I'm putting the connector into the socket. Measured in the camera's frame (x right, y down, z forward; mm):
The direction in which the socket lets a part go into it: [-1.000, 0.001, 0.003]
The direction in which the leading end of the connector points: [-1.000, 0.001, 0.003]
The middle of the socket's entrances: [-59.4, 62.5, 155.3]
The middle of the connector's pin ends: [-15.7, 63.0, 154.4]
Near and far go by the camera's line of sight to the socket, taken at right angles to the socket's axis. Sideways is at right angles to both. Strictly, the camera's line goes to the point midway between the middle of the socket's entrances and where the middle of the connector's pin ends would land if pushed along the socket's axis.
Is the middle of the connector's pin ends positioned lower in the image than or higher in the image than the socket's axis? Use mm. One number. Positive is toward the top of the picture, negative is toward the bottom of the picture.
-0.8
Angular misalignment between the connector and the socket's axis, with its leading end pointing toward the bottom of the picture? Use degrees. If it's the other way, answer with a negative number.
0.0
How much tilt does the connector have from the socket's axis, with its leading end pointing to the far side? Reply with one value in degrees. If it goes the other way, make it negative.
0.0
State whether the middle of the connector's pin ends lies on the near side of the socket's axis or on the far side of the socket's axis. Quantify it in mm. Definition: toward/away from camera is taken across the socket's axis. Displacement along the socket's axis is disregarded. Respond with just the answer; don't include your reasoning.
Near side, 0.6 mm
